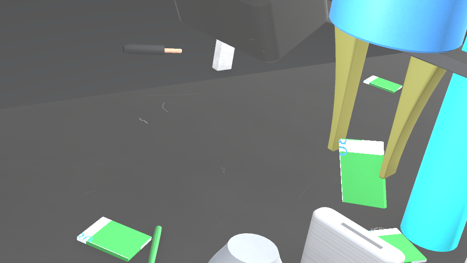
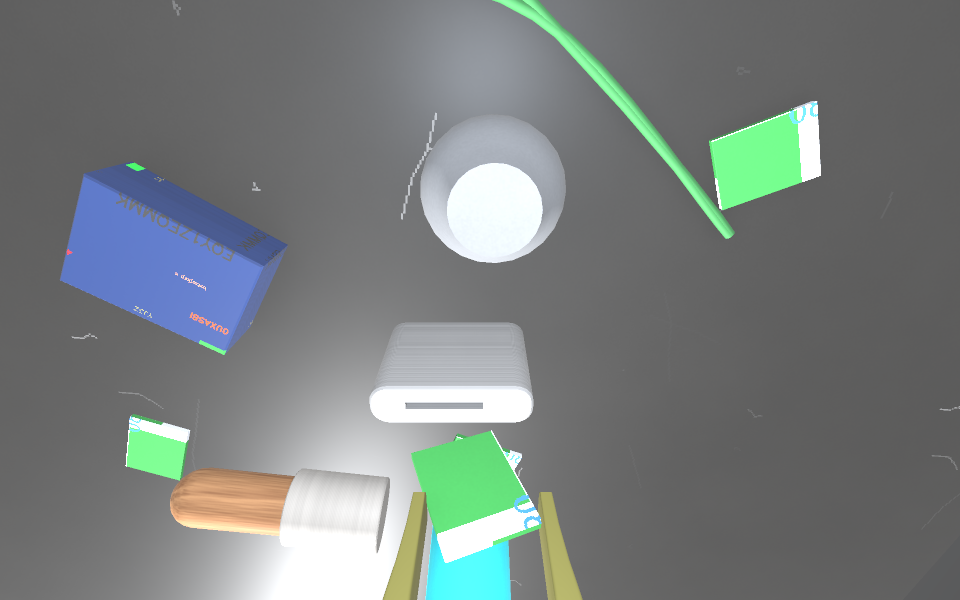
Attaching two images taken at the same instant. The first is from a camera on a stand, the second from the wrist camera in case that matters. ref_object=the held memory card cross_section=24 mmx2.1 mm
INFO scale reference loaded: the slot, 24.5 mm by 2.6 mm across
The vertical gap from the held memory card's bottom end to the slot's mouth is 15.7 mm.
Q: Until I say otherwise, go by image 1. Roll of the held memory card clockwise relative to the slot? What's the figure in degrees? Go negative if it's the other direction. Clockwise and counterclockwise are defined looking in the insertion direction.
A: 0.0
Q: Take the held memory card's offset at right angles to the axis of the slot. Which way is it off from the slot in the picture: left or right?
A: Left
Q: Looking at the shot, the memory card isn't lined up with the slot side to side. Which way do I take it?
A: Right
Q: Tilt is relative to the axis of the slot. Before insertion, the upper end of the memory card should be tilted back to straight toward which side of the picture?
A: Right
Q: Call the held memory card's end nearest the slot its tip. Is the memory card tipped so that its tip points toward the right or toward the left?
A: Its tip points toward the right.
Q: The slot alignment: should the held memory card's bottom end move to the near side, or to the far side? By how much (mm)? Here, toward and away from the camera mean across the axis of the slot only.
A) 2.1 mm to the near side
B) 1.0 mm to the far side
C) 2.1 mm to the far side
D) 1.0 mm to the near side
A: A
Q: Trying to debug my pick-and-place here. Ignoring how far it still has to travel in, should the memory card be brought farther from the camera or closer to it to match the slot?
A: Closer
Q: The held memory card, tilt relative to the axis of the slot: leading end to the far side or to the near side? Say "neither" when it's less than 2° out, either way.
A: near side
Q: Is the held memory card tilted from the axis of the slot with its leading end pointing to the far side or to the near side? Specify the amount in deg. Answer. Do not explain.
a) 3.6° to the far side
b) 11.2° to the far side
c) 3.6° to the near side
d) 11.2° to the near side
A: d
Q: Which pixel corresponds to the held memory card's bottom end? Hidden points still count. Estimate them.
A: (364, 204)
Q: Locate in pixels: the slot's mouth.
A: (361, 235)
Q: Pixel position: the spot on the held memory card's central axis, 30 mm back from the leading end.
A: (360, 144)
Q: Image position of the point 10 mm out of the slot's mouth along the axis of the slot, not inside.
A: (366, 218)
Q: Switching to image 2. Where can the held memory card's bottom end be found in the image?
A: (452, 443)
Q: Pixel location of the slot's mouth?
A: (444, 405)
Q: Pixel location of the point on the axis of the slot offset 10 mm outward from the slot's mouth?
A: (441, 428)
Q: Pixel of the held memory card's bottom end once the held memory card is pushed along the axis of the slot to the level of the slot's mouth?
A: (455, 407)
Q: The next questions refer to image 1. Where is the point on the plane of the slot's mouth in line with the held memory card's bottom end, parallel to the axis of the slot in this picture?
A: (356, 231)
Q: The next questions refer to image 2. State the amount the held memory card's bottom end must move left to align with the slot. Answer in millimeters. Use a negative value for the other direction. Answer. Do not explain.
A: 3.6
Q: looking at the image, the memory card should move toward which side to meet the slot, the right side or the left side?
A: the left side
